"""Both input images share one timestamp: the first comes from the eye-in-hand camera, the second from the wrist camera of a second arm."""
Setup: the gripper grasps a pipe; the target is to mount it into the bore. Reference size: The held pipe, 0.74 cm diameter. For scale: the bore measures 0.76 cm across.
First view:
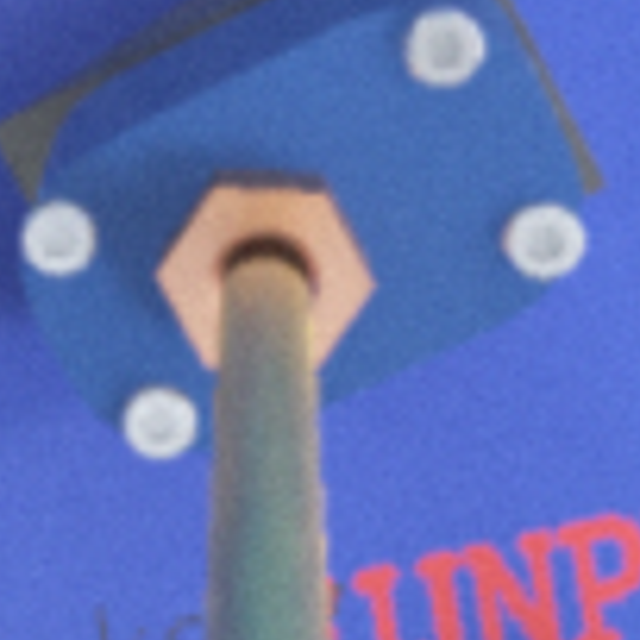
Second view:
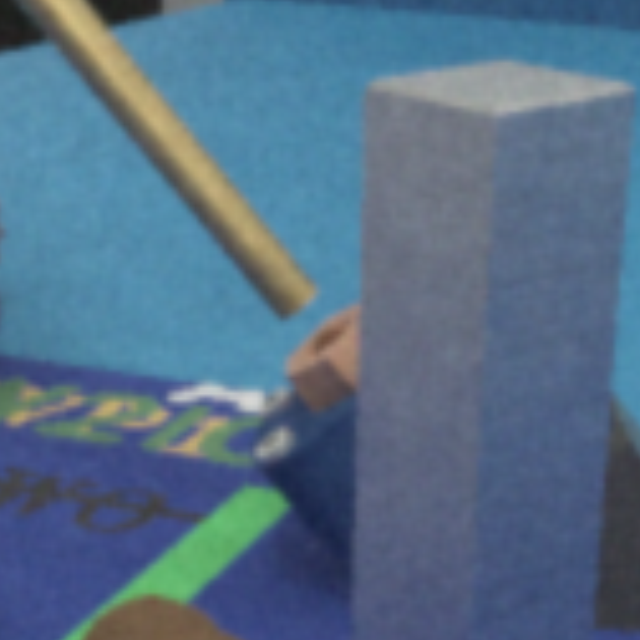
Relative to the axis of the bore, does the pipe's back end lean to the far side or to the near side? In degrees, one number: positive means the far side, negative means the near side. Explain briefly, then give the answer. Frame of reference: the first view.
Tip at x=264, y=303
50 mm back along its center line: x=266, y=518
If it were straight, that would be at x=266, y=518
The difference has a component of 0.0 px to the far side
At about 14.36 px/mm, that's 0.0 / 14.36 = 0.0 mm
Its back end leans asin(0.0 / 50) = 0° that way
So: 0

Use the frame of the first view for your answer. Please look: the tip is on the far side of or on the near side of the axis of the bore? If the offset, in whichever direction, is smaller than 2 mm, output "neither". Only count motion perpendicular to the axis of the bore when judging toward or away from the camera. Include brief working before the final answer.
The first view: tip at x=264, y=303, bore at x=264, y=280
The second view: tip at x=298, y=304, bore at x=326, y=338
Let g be the gap along the axis, d the offset away from the first view's camera, and s the offset to the right in the first view
s ≈ 0.0 mm
In the first view it looks 1.9 mm out along the axis: 0.28 g + 0.96 d = 1.9
In the second view it looks 6.6 mm out along the axis: 0.97 g - 0.2 d - 0.15 s = 6.6
Solving: g = 6.8 mm, d = 0.0 mm
So: neither
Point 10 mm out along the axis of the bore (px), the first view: x=264, y=314
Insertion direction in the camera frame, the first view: [0.16, -0.24, 0.96]
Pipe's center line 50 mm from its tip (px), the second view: x=81, y=37
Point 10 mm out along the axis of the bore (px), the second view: x=285, y=287
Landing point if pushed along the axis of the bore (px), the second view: x=326, y=338
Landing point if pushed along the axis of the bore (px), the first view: x=264, y=280
